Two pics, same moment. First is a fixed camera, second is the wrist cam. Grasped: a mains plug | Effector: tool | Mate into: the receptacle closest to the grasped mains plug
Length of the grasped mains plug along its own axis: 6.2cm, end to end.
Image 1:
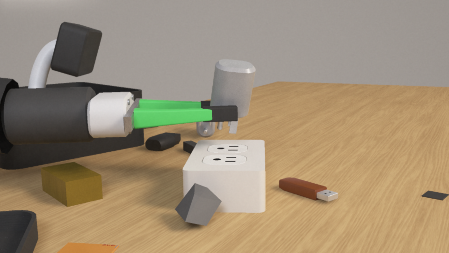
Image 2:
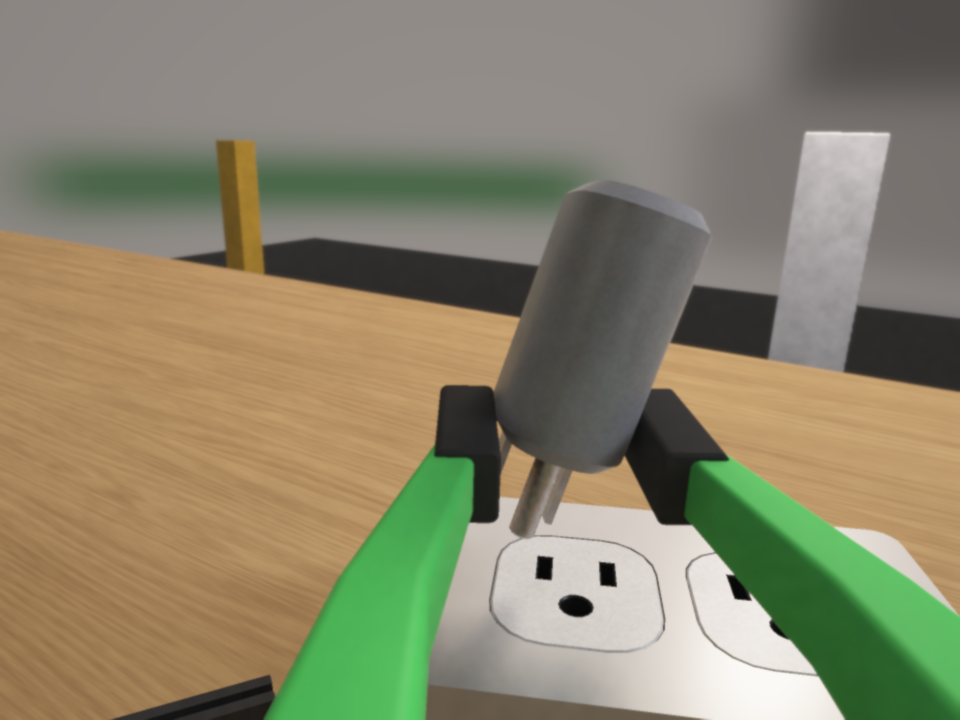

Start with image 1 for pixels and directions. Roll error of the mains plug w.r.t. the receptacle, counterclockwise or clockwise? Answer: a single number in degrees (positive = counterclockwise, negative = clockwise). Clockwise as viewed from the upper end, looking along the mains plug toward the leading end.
+9

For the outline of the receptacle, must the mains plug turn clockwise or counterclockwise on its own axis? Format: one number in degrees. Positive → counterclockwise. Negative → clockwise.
-9

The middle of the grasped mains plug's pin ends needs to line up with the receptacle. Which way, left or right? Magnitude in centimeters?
right, 0.1 cm

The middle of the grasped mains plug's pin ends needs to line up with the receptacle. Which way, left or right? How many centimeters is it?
right, 0.1 cm

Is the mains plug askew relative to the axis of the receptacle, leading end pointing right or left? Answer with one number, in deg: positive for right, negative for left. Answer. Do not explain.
-8

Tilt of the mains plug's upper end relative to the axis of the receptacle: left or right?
right

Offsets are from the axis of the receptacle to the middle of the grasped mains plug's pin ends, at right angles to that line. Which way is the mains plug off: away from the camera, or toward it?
away

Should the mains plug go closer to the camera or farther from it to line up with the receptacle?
Closer

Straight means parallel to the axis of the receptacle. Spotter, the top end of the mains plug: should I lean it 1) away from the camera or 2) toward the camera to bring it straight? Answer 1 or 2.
1

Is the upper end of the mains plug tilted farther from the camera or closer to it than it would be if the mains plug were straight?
closer
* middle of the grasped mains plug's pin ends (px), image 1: (226, 129)
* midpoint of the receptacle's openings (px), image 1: (227, 148)
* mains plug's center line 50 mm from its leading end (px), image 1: (233, 77)
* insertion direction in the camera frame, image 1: [0.02, 0.98, 0.19]
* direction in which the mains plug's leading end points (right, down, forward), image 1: [-0.13, 0.87, 0.47]
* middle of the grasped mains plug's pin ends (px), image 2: (517, 520)
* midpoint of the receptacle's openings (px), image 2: (575, 586)
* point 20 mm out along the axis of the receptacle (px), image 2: (583, 495)
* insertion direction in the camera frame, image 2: [-0.03, 0.95, 0.31]
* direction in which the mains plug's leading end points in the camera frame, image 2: [-0.33, 0.93, 0.17]
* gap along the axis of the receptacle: 1.5 cm
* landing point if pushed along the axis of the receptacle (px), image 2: (514, 585)
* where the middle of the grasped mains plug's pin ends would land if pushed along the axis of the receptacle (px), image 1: (226, 145)
